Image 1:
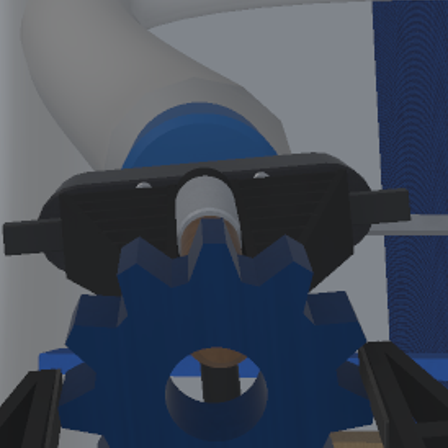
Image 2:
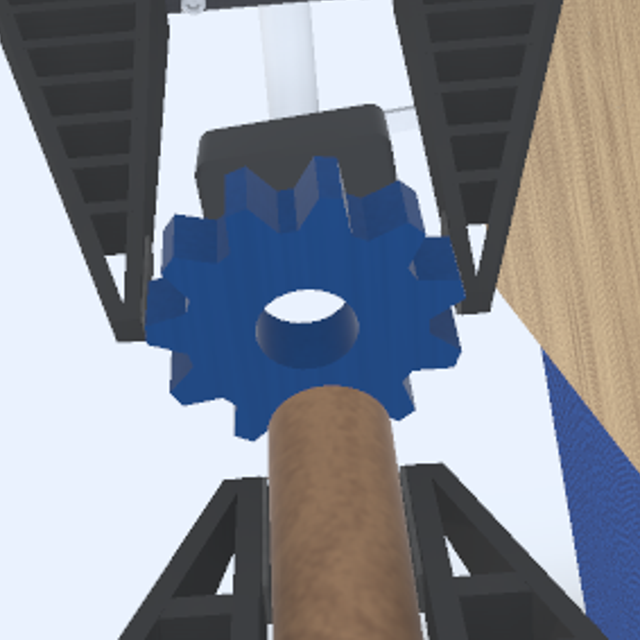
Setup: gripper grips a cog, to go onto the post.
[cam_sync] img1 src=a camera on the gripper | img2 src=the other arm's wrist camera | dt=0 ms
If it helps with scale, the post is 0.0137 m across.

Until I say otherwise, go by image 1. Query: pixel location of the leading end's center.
x=213, y=359
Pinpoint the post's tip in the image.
x=221, y=337
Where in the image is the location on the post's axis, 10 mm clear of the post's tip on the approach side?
x=224, y=364
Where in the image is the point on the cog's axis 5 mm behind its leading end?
x=214, y=377
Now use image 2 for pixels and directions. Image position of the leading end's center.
x=307, y=330
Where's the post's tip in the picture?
x=328, y=420
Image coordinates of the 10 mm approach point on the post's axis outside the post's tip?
x=323, y=360
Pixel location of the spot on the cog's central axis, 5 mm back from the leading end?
x=304, y=306
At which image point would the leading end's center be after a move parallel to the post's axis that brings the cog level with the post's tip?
x=318, y=489
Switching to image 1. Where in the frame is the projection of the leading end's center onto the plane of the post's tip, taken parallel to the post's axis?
x=206, y=283
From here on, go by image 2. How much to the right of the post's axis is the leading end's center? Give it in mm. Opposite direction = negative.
-1.7
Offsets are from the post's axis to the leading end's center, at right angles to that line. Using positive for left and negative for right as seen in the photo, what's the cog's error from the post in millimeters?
+1.7 mm
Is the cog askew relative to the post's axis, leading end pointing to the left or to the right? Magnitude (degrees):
1° right
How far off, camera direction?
10.3 mm too far from the camera.
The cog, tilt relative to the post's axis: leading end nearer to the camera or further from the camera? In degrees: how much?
2° further
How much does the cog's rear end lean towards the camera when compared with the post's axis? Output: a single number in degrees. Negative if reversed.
2
